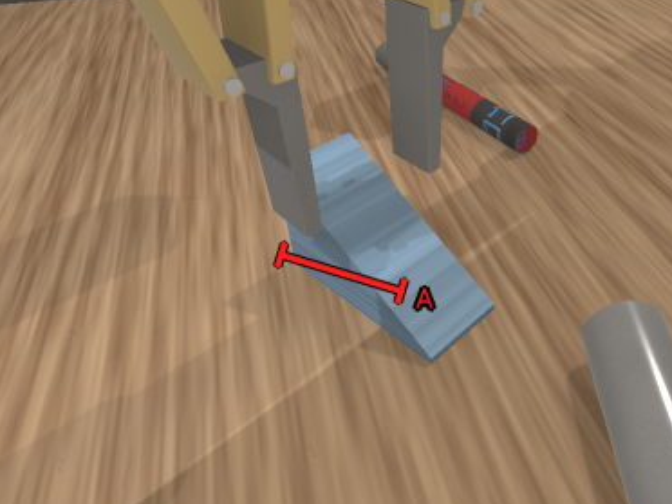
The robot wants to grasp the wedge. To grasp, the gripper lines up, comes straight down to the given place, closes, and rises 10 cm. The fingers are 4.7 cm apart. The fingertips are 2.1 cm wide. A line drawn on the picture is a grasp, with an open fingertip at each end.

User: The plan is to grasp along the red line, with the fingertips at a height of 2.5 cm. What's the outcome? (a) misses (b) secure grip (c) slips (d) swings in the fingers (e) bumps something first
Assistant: c
